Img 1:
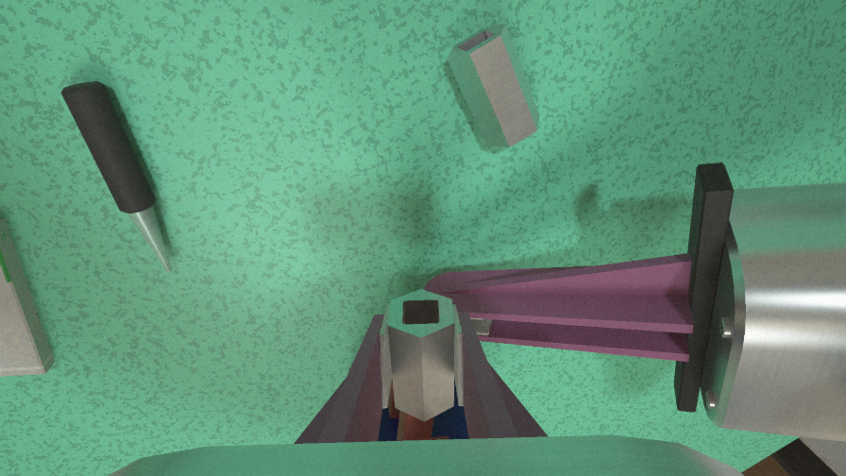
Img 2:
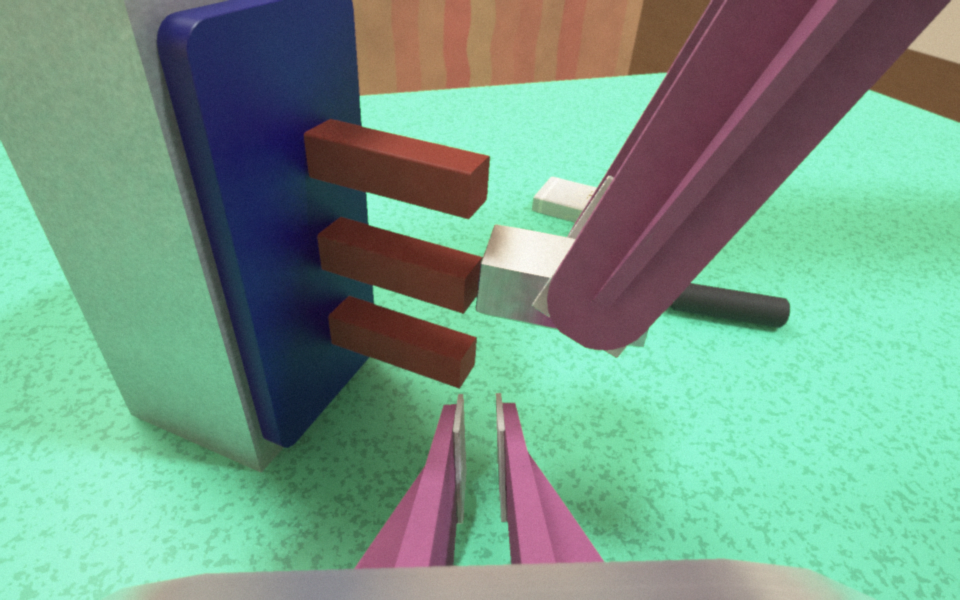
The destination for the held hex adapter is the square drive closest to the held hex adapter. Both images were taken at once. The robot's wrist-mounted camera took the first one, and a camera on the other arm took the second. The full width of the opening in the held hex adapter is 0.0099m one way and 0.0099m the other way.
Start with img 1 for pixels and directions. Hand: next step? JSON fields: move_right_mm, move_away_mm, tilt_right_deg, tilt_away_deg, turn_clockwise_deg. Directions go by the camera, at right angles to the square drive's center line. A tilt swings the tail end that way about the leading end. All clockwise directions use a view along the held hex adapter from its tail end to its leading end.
{"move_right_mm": -1.5, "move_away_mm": 4.5, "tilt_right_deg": 7, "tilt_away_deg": 2, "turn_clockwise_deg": -11}
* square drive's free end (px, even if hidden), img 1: (420, 389)
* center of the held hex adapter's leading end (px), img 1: (424, 393)
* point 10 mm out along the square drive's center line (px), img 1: (423, 366)
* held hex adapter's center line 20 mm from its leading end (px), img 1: (422, 346)
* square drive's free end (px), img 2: (473, 285)
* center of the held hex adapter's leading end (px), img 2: (488, 270)
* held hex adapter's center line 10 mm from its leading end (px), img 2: (536, 280)
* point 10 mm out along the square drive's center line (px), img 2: (517, 298)
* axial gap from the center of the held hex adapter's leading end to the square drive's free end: 3.1 mm
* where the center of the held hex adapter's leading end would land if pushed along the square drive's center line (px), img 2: (474, 266)
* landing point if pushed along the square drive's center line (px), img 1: (423, 401)
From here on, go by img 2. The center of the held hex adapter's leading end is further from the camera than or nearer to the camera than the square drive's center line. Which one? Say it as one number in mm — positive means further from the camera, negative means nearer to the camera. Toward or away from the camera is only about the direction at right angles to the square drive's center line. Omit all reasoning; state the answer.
-2.9
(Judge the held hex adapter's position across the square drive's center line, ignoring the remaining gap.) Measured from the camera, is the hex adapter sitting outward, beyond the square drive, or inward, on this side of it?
Inward
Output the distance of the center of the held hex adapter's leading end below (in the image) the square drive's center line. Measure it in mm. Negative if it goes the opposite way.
-3.8
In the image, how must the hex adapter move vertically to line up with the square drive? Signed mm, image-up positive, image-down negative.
-3.8 mm
